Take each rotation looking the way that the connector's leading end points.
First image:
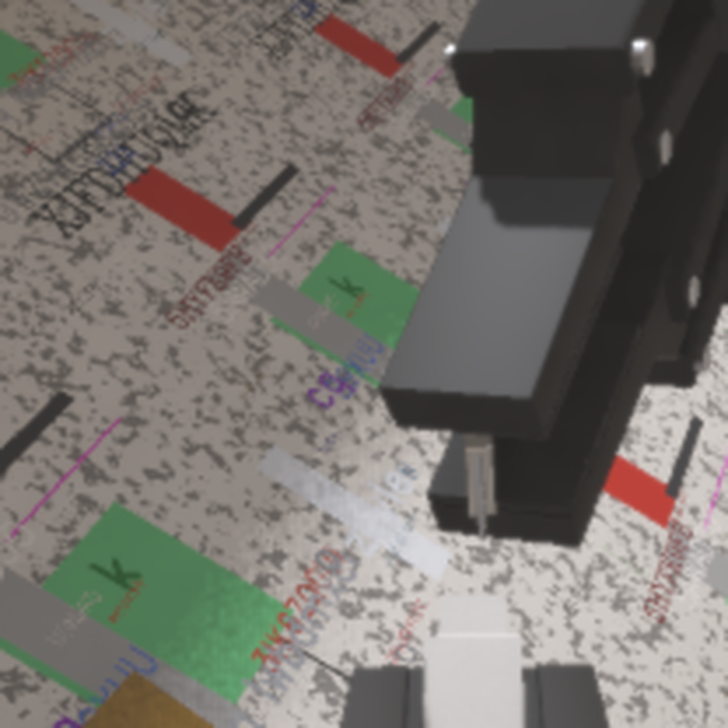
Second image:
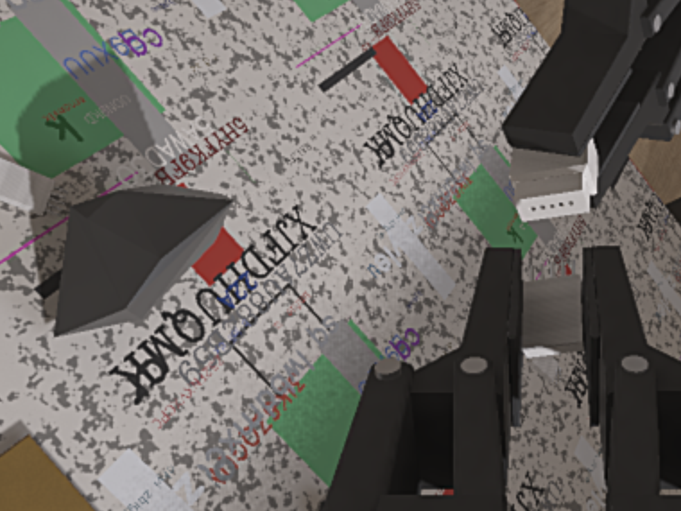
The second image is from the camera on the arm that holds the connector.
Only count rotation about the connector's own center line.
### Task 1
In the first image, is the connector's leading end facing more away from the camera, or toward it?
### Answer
toward
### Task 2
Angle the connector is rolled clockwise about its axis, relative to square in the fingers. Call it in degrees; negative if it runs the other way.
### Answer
-12
